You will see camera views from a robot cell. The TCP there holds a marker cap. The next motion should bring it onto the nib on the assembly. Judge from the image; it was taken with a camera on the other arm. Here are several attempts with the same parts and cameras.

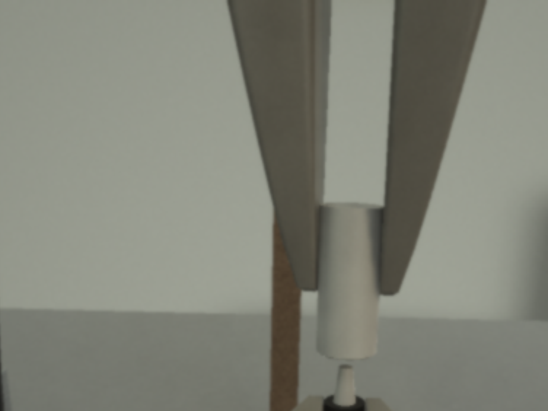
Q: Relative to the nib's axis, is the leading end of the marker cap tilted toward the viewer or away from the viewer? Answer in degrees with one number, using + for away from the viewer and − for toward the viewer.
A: 0

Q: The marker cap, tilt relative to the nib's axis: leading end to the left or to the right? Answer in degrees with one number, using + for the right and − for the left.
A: 0
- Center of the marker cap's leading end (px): (346, 351)
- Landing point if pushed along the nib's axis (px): (345, 366)
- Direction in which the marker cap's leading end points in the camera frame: [-0.03, 0.95, 0.31]

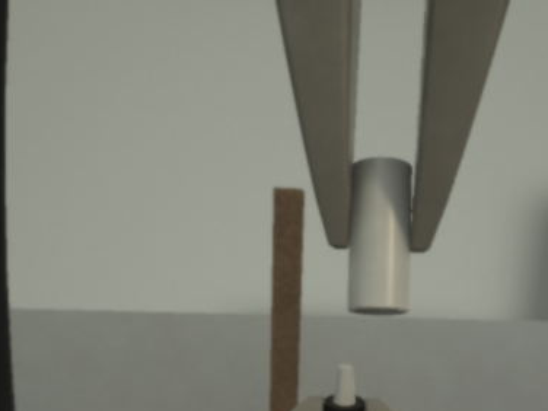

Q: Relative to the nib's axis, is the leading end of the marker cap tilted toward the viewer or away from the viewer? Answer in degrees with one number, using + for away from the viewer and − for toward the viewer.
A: -21

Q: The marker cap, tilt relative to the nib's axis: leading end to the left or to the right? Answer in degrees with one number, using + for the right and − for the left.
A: 1
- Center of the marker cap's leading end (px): (378, 311)
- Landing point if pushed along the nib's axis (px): (375, 369)
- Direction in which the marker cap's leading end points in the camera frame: [-0.03, 1.00, -0.06]

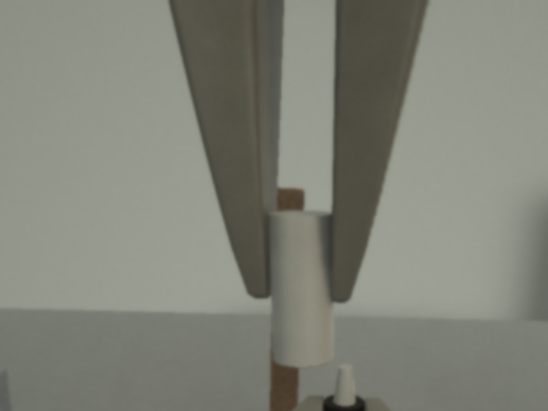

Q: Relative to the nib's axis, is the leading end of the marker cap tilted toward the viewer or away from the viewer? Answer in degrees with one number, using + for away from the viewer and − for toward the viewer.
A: 0

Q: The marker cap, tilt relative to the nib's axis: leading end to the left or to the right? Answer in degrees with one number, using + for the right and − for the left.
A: 2
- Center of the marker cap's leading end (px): (303, 358)
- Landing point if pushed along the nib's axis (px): (303, 366)
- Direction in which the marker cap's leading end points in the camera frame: [0.00, 0.95, 0.30]

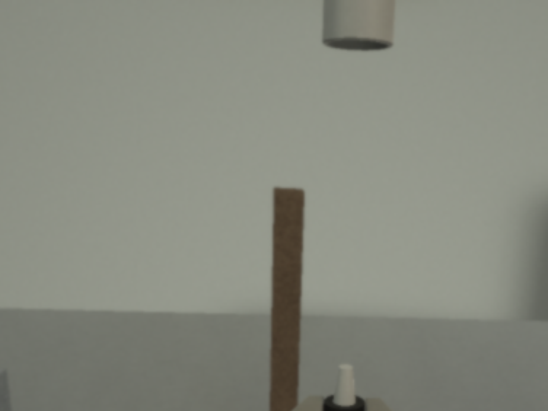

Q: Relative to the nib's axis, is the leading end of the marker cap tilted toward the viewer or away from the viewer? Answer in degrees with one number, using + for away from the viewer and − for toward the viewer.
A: 0

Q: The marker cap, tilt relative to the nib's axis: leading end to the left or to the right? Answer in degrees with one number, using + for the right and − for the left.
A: 0
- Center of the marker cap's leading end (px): (357, 45)
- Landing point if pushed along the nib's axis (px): (345, 369)
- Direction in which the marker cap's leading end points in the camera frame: [-0.03, 0.95, 0.31]

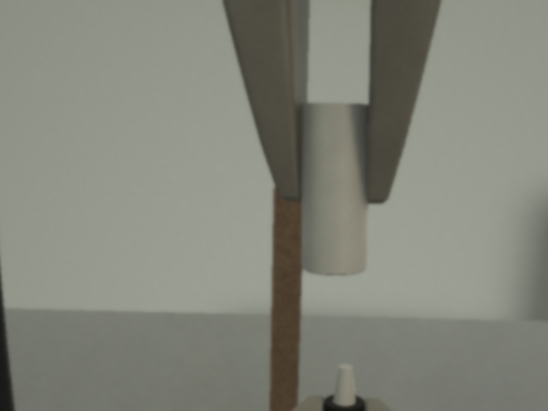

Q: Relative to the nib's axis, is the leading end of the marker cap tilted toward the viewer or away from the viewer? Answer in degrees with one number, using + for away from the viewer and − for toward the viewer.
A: 2

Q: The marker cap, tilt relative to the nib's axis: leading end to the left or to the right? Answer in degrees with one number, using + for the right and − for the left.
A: 1
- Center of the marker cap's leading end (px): (334, 268)
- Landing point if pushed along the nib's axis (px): (330, 371)
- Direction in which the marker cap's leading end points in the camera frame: [-0.02, 0.94, 0.34]

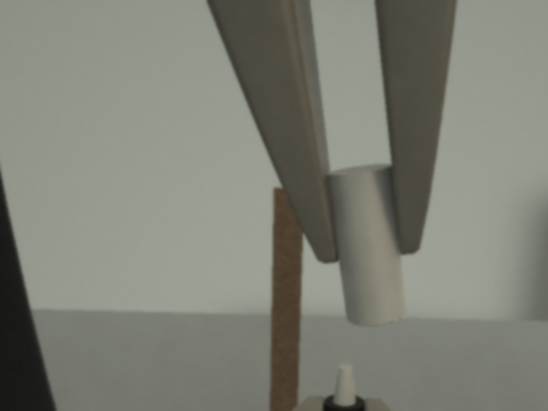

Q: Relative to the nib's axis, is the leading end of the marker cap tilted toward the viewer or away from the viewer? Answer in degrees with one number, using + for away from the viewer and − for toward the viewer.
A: 4

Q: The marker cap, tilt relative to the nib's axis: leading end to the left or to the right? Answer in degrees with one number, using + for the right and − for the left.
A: 9
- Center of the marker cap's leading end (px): (376, 315)
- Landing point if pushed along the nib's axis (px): (374, 364)
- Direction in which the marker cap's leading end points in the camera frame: [0.13, 0.92, 0.37]

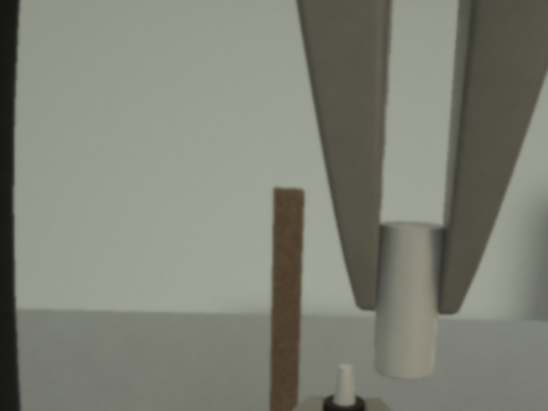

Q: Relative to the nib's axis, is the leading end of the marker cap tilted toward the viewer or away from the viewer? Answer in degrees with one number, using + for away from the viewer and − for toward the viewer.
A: 0

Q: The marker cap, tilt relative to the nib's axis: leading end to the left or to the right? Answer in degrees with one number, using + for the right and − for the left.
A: 0
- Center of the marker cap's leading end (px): (402, 369)
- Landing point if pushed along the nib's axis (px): (402, 370)
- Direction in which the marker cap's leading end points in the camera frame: [-0.03, 0.95, 0.31]
